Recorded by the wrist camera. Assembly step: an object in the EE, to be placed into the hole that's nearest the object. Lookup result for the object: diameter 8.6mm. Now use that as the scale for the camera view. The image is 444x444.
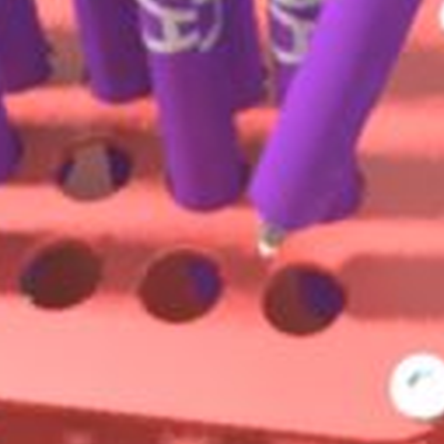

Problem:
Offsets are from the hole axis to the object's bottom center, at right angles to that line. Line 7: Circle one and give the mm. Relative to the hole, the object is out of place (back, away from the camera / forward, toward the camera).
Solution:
Back, away from the camera, 2.2 mm
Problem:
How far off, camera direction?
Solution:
2.2 mm too far from the camera.
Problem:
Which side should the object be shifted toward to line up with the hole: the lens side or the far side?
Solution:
the lens side
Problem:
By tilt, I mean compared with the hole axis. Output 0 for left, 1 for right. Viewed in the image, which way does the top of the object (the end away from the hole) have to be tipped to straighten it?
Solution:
0
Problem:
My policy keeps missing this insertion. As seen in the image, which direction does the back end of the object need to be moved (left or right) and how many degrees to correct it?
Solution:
Left, 18 degrees
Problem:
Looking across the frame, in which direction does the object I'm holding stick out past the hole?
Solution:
To the left.
